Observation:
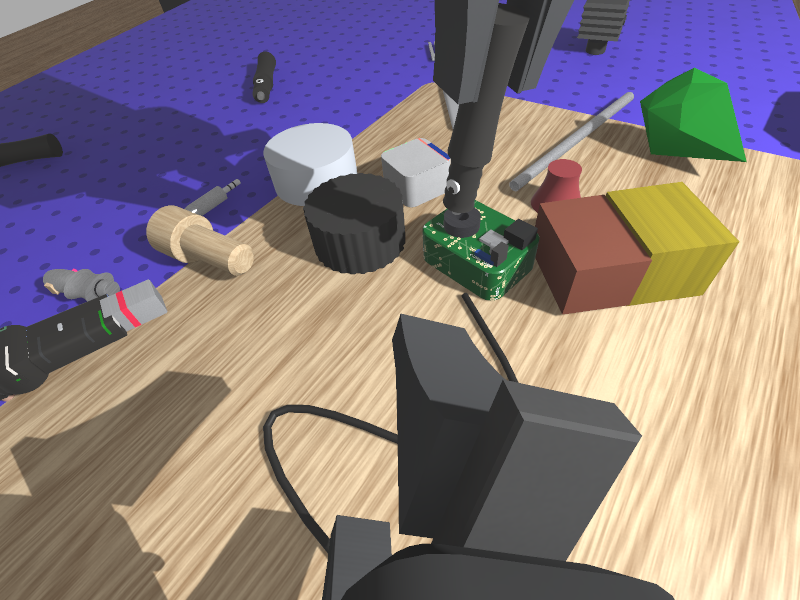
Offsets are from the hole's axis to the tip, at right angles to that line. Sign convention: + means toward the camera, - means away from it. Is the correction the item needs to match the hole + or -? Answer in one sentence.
The correction is -.
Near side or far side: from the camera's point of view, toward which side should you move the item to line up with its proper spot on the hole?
Far side
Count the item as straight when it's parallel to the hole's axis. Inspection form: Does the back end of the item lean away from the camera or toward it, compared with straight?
The back end leans 2° toward the camera.
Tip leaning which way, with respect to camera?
Away from the camera.
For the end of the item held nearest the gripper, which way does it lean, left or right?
right
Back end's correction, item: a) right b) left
b
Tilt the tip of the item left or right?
Right
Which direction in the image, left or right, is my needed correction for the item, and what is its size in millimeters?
Right, 2.6 mm
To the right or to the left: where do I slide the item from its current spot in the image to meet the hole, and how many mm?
To the right, 2.6 mm
